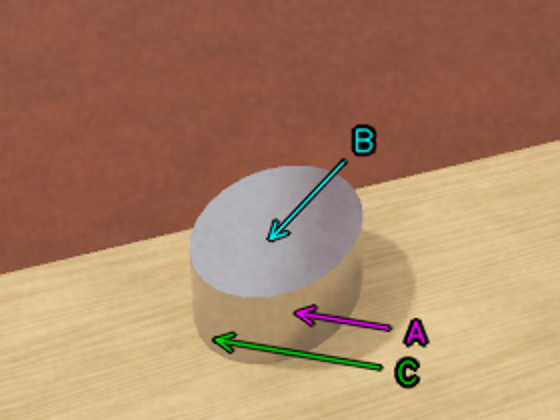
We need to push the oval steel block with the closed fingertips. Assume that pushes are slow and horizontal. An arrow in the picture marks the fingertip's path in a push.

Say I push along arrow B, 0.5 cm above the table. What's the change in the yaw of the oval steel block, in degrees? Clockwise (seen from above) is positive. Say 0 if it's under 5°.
-6
